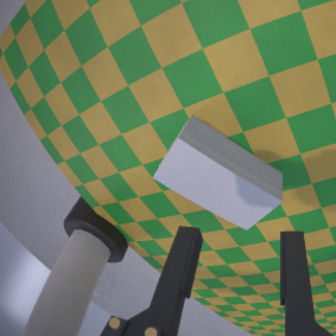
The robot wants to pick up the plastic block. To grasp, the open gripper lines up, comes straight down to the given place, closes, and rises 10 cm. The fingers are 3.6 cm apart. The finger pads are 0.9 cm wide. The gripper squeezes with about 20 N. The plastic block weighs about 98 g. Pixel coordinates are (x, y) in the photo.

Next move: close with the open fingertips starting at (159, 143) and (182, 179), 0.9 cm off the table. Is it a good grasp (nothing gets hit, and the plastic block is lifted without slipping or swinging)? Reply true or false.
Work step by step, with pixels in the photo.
Way in: clear.
The fingers overlap it by 2.2 cm from their tips.
They meet a corner or a slope.
That's too steep for friction to hold.
Answer: false
